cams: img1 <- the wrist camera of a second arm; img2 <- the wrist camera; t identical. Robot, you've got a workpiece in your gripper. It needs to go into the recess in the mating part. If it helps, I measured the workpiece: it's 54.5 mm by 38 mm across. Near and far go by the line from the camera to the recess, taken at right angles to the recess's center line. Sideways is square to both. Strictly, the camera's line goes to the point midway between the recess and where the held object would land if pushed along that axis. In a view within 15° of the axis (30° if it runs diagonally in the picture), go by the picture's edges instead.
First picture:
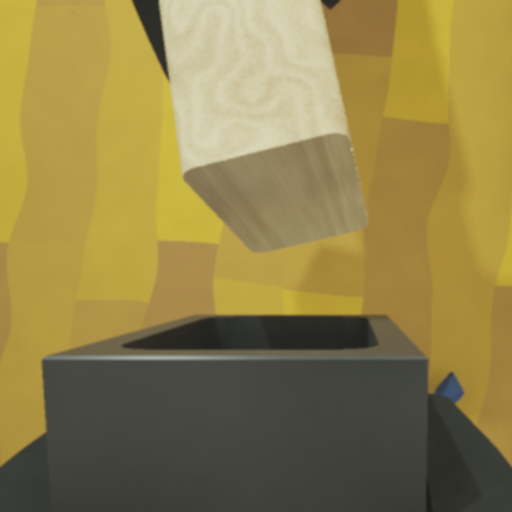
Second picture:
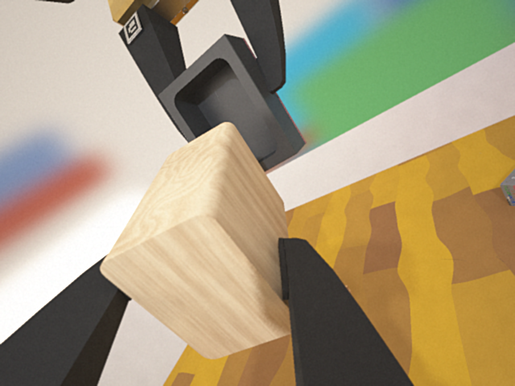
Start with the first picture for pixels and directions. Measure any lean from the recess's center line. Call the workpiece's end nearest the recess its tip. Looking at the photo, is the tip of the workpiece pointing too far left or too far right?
It's pointing too far right.
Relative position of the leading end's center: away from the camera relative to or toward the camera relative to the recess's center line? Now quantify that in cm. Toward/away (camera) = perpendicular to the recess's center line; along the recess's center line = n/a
away, 2.8 cm
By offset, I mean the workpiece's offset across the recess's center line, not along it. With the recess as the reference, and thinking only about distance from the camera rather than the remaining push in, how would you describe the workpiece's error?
Further from the camera than the target
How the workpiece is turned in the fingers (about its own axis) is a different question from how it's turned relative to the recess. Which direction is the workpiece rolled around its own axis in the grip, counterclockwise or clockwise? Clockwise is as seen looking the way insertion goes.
counterclockwise
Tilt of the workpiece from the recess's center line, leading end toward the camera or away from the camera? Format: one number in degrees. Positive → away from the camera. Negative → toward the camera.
-20
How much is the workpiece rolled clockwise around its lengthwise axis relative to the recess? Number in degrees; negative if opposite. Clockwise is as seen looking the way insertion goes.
+6
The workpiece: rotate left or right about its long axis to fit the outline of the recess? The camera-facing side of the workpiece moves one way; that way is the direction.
right
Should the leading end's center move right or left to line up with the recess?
left
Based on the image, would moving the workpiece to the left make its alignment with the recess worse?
No
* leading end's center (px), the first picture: x=290, y=205
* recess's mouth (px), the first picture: x=272, y=328
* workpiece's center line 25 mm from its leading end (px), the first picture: x=276, y=122
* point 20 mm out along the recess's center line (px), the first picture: x=270, y=233
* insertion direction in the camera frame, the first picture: [0.00, 0.99, 0.11]
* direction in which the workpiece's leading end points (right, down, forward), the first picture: [0.19, 0.96, -0.21]
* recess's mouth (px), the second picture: x=224, y=123
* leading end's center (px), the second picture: x=228, y=183
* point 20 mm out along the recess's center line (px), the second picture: x=207, y=129
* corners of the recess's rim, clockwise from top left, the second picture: x=170, y=98, x=222, y=52, x=281, y=149, x=225, y=183
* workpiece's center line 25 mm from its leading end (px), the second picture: x=223, y=212
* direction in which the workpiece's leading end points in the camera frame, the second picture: [0.00, -0.53, 0.85]
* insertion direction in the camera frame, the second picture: [0.34, -0.37, 0.87]
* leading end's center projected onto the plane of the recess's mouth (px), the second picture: x=249, y=166
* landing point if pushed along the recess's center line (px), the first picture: x=292, y=316
